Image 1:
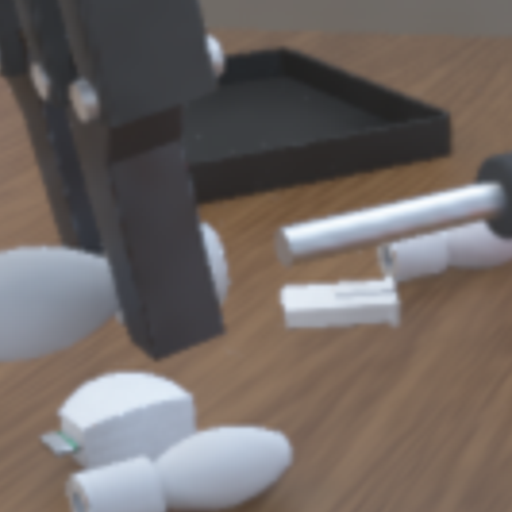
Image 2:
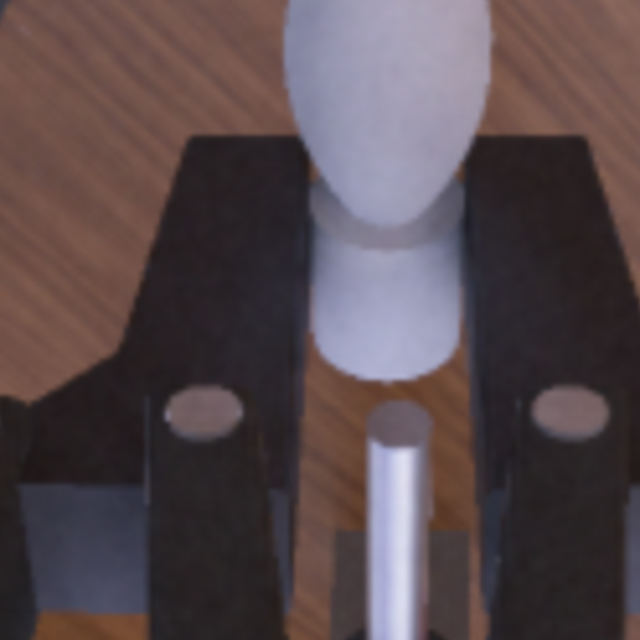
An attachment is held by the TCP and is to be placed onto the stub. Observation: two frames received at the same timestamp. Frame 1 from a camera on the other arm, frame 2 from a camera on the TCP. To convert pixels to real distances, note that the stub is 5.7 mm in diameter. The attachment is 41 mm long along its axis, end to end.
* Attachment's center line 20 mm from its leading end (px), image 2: (387, 136)
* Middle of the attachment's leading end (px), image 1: (211, 264)
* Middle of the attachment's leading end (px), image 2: (386, 330)
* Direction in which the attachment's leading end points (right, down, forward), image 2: [0.00, 0.78, 0.62]
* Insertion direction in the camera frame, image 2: [0.00, 0.78, 0.62]
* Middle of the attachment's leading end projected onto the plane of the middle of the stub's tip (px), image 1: (286, 247)
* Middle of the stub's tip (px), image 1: (283, 248)
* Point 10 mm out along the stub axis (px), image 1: (219, 262)
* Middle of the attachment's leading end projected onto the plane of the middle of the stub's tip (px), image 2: (386, 427)
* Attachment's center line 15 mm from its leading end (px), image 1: (110, 286)
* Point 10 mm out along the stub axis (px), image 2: (399, 341)
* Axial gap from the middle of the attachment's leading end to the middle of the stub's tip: 11.7 mm
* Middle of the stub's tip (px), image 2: (399, 424)
